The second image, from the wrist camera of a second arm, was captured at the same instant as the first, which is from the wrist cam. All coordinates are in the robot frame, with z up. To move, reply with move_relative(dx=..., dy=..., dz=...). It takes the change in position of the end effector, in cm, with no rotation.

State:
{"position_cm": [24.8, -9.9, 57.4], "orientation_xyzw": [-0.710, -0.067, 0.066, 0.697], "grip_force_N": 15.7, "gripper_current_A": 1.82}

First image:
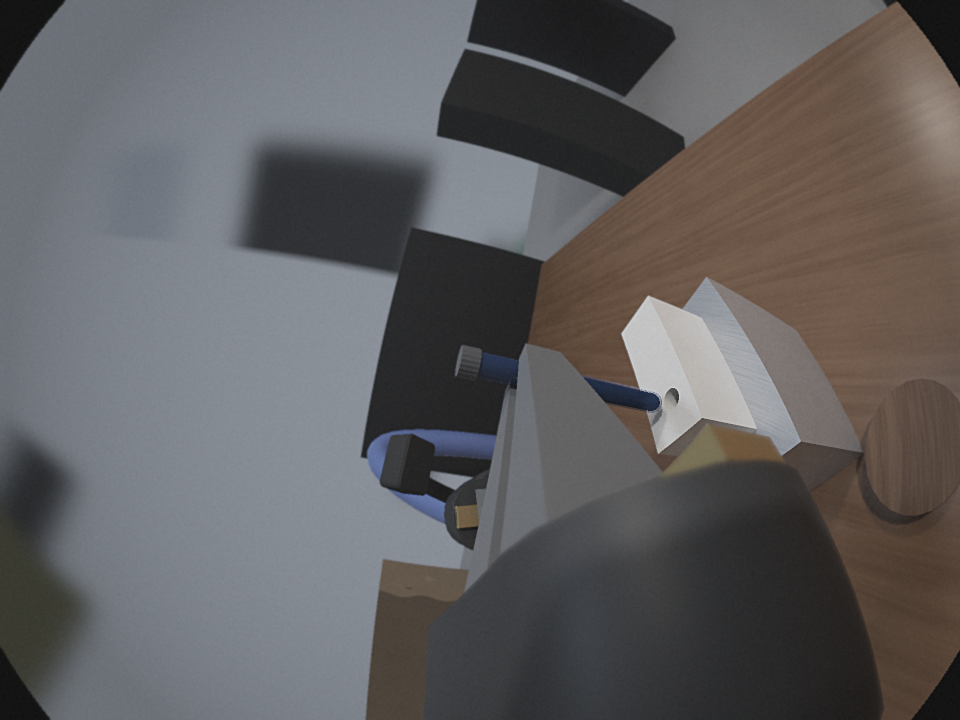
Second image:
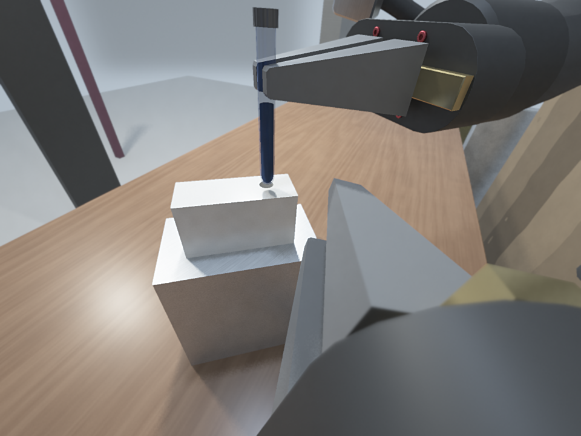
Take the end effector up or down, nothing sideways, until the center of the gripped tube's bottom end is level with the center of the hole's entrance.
move_relative(dx=0.0, dy=0.0, dz=-0.3)
